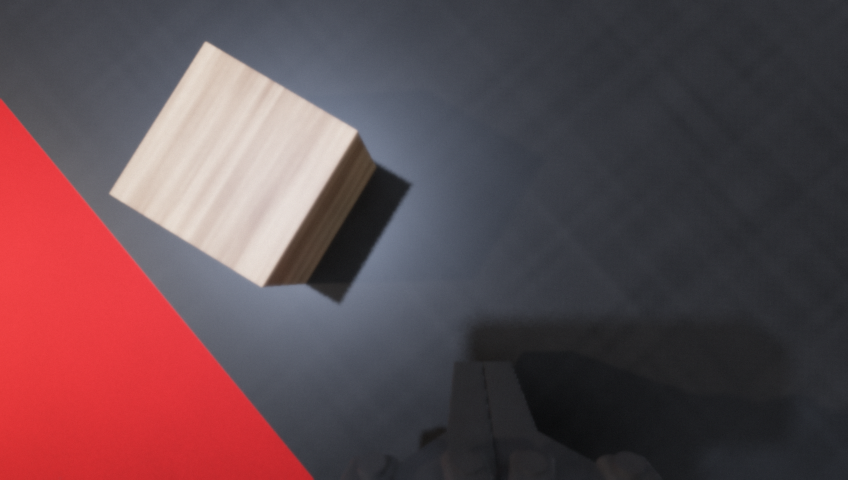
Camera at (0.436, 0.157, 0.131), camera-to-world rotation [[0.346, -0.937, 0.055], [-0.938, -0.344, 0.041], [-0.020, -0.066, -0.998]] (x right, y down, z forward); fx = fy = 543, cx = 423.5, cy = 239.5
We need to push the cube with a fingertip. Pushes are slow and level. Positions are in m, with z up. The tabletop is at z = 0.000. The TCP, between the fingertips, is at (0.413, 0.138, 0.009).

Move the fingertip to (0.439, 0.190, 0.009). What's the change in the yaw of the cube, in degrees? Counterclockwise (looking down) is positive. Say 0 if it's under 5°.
0
